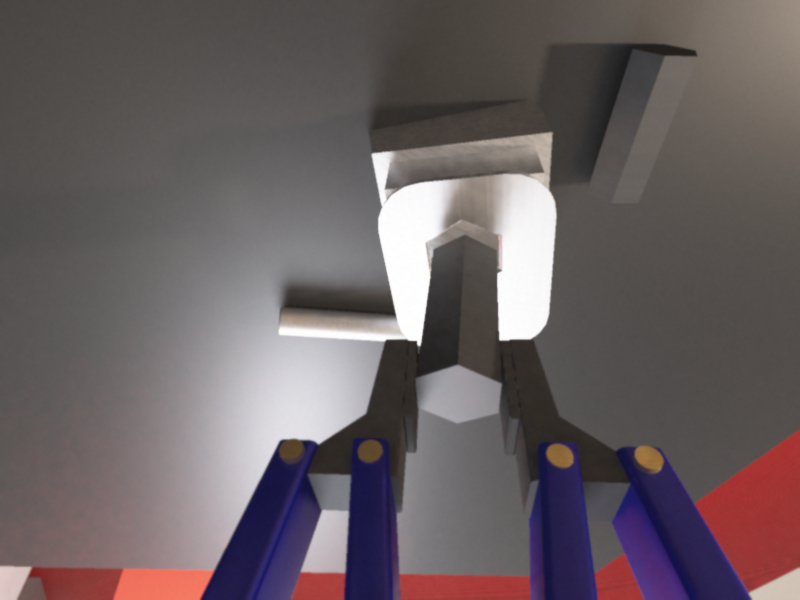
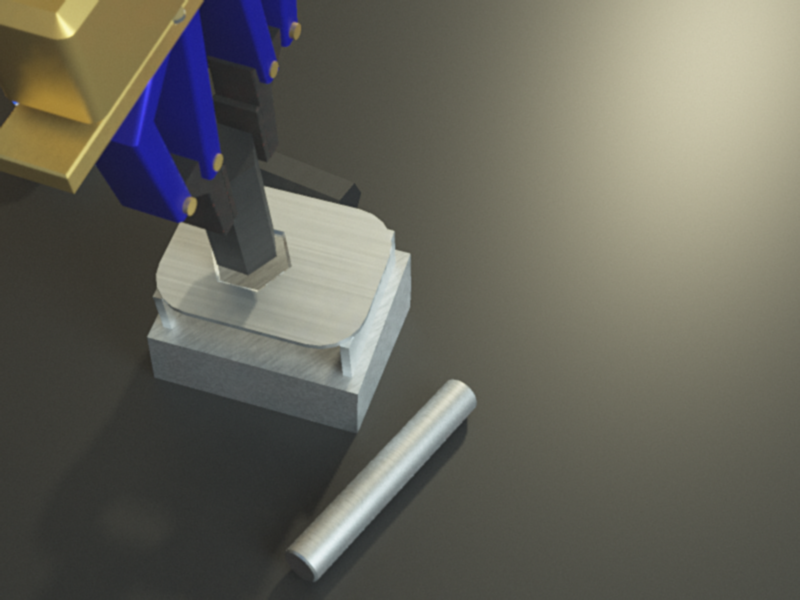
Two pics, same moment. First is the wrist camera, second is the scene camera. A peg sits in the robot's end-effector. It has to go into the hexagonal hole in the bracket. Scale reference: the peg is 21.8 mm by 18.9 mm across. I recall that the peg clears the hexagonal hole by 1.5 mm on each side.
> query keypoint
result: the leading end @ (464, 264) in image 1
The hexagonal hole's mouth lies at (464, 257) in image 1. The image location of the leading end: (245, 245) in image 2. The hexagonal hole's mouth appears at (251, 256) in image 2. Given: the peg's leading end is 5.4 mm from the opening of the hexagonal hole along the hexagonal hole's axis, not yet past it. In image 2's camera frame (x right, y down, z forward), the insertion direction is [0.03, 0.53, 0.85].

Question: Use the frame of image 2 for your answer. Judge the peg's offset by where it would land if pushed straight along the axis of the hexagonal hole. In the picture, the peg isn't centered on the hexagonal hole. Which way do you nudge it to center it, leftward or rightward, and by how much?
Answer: Rightward, 1 mm
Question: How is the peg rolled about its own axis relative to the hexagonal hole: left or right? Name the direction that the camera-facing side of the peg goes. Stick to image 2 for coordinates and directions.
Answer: Left
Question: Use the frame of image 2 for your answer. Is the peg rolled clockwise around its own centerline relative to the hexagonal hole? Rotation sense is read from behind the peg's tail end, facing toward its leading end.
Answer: Yes
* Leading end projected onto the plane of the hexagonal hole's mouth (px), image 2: (247, 255)
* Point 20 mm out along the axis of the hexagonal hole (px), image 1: (466, 298)
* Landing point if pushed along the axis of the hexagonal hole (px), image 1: (463, 254)
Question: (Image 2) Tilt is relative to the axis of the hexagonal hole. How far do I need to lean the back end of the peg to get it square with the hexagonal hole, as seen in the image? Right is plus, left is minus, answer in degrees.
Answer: 2°
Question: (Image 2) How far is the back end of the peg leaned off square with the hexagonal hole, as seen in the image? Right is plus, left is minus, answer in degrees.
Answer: -2°
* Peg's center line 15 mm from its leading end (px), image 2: (238, 220)
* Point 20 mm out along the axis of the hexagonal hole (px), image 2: (243, 218)
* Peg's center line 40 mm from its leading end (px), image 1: (459, 364)
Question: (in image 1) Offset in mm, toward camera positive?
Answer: 1 mm
